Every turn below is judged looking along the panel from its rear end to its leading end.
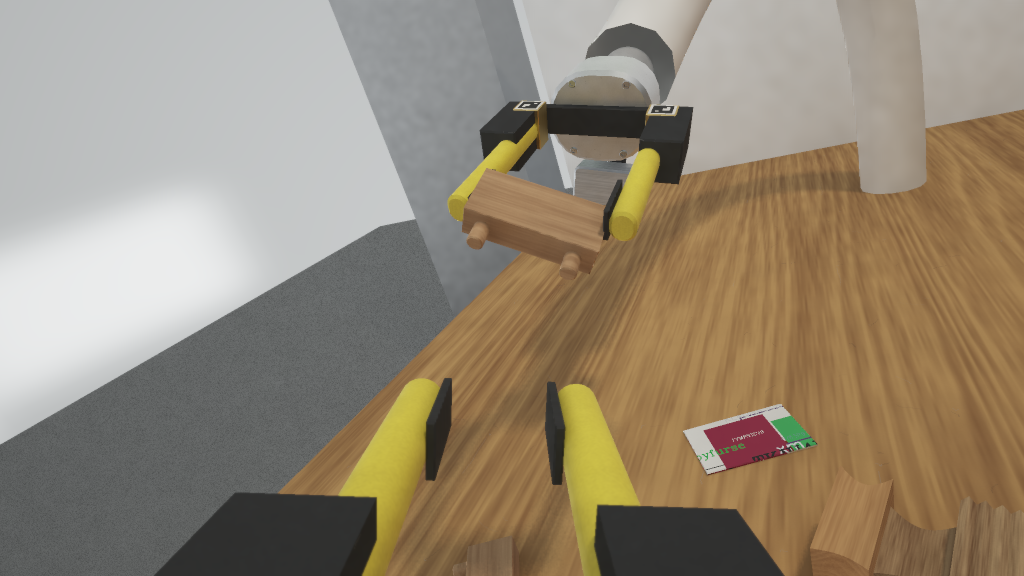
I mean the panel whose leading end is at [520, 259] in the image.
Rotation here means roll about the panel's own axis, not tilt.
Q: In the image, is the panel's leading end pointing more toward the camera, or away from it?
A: Toward
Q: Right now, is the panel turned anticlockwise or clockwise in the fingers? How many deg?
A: 17° anticlockwise
